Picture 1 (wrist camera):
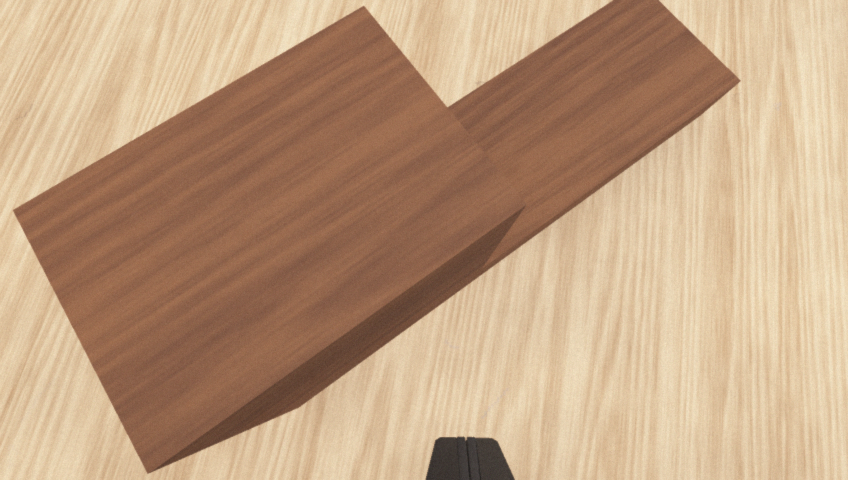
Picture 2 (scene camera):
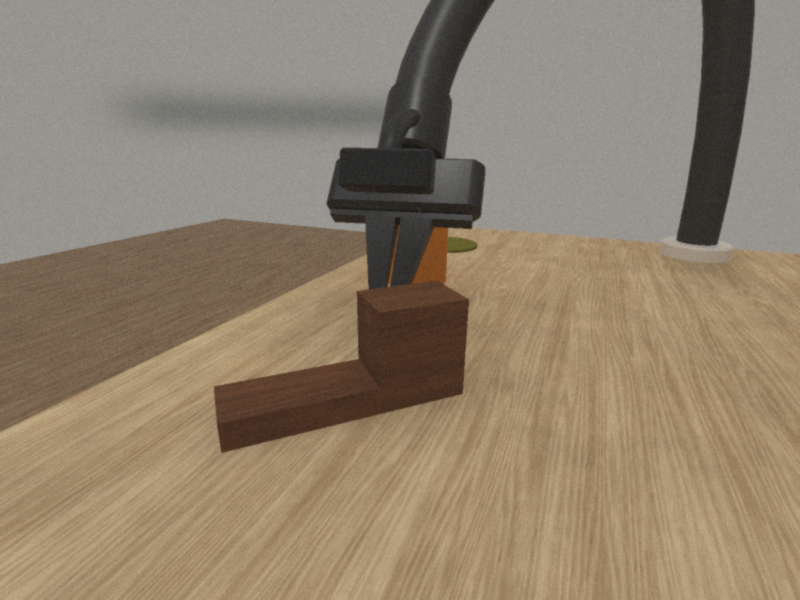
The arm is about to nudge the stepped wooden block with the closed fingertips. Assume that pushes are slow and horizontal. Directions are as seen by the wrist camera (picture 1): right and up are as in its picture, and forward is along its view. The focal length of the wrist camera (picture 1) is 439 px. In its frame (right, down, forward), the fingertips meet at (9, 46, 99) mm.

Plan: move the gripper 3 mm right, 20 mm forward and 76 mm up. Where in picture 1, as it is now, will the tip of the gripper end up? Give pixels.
(468, 129)

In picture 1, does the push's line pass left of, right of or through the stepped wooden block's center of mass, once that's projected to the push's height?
Right of it

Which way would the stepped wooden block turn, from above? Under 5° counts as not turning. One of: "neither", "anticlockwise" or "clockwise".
anticlockwise

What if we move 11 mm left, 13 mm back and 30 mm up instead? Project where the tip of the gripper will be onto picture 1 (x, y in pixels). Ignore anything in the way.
(413, 323)

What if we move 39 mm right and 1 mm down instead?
(639, 449)

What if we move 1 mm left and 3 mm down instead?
(462, 459)

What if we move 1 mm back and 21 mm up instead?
(465, 353)
